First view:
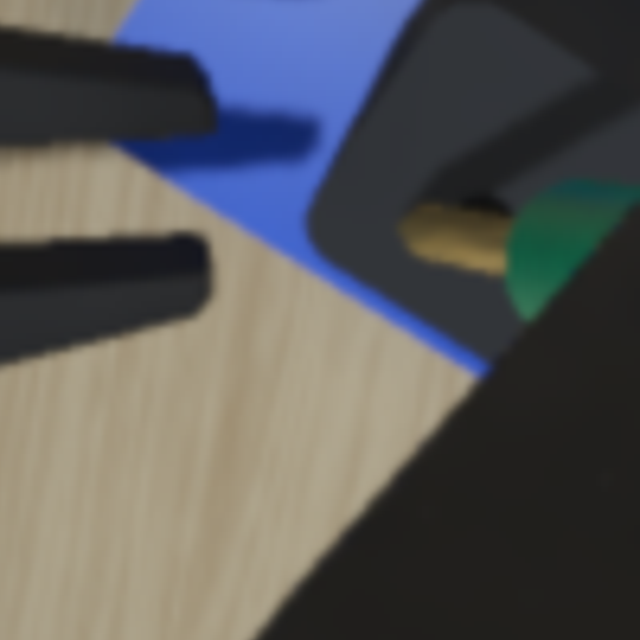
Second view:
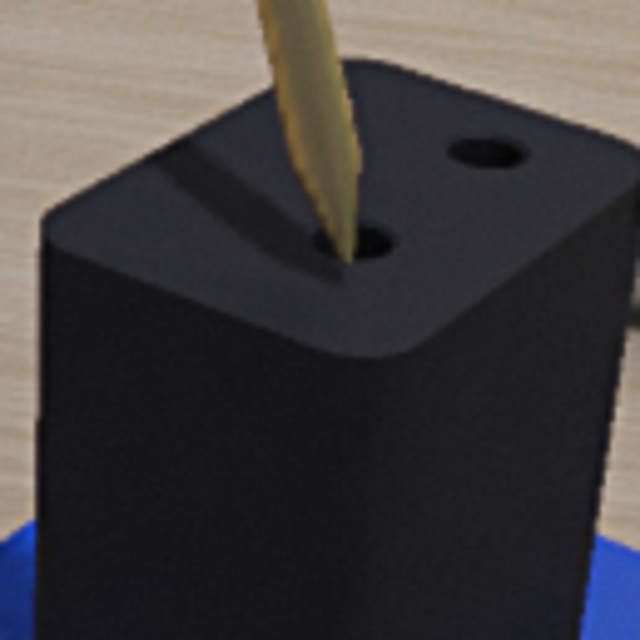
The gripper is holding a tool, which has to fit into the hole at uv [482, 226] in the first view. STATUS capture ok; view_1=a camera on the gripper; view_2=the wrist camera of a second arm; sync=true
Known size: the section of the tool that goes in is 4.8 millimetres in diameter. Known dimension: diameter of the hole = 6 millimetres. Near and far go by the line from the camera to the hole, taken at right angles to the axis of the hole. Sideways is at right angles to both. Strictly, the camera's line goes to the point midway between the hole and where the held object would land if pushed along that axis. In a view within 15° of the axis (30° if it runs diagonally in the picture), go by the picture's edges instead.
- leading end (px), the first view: (400, 225)
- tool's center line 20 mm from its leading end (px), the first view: (481, 240)
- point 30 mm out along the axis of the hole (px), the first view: (439, 357)
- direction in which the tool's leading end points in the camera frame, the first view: [-0.48, 0.03, 0.87]
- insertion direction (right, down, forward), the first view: [0.01, -0.25, 0.97]
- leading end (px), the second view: (347, 263)
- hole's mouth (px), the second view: (351, 237)
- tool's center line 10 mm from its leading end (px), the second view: (317, 121)
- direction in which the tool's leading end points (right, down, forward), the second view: [0.21, 0.98, 0.04]
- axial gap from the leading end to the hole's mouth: 1.8 mm
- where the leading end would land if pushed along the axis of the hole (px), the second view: (345, 287)
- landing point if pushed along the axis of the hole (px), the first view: (403, 218)

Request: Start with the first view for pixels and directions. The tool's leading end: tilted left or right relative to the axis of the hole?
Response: left

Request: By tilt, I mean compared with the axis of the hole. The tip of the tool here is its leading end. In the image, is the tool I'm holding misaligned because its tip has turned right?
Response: No

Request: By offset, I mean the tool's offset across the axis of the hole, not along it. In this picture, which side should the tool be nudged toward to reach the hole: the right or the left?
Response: It should be nudged toward the right.

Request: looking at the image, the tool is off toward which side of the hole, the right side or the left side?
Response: the left side

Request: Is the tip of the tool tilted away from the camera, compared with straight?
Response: Yes
